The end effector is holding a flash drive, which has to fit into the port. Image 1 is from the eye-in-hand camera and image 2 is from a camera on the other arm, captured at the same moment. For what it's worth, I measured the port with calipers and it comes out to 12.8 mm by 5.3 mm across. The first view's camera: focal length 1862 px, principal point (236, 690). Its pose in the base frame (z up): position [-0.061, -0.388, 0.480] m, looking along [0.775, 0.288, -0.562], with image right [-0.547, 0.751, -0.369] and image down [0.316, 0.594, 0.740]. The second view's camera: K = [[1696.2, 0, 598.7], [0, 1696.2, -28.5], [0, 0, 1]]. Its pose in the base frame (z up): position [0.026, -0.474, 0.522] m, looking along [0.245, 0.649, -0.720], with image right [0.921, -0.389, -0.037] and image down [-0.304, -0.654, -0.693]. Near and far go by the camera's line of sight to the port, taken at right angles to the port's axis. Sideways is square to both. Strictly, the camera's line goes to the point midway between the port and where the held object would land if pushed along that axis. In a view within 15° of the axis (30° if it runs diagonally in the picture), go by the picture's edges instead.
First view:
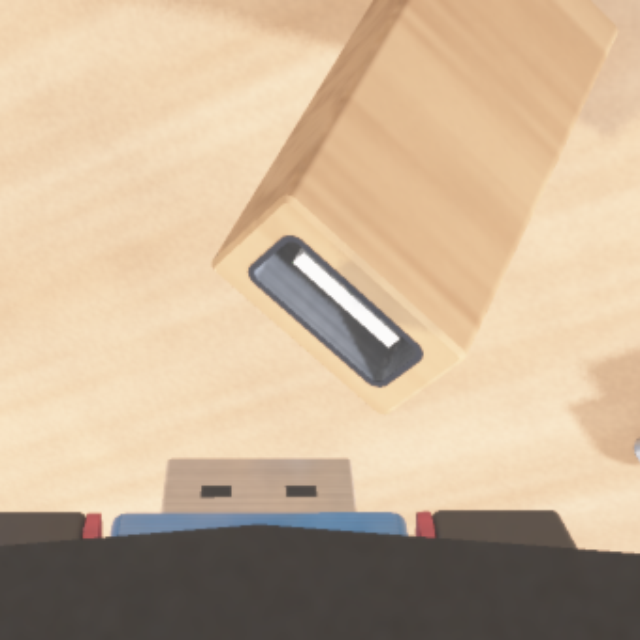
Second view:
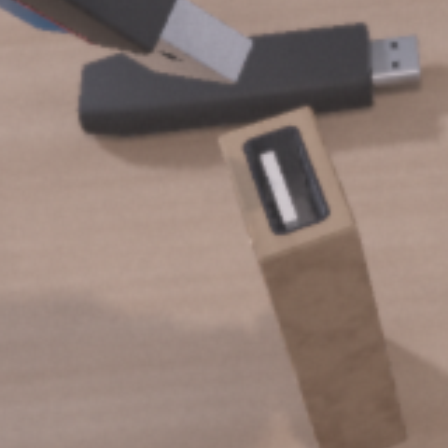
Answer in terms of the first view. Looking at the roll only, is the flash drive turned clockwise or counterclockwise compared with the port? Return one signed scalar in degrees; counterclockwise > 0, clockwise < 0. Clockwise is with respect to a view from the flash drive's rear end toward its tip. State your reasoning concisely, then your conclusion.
Across its tip, its midline runs from (167, 489) to (350, 488)
Matched to the port, that would run from (188, 432) to (326, 544)
So it's rolled about 41° counterclockwise
So: 41
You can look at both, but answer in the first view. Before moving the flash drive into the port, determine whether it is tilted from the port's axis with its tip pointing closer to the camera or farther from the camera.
Farther
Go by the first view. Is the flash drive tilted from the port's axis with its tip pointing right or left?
Left
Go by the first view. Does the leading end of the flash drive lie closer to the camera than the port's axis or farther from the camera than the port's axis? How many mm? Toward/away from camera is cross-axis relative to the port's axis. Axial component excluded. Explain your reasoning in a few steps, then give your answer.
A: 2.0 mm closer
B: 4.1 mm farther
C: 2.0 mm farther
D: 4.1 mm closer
The first view: tip at (258, 489), port at (335, 313)
The second view: tip at (204, 57), port at (285, 179)
Let g be the gap along the axis, d the offset away from the first view's camera, and s the offset to the right in the first view
s ≈ 1.1 mm
In the first view it looks 12.3 mm out along the axis: 0.7 g + 0.72 d = 12.3
In the second view it looks -4.2 mm across the axis (right is positive): 0.94 d - 0.35 s = -4.2
Solving: g = 21.7 mm, d = -4.1 mm
So: D
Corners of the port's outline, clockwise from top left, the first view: (251, 273), (291, 237), (420, 352), (377, 384)
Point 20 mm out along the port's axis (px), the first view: (235, 497)
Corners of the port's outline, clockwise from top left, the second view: (245, 143), (293, 127), (326, 216), (277, 233)
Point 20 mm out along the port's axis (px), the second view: (250, 54)
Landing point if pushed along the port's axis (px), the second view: (246, 194)
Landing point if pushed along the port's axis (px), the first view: (368, 283)
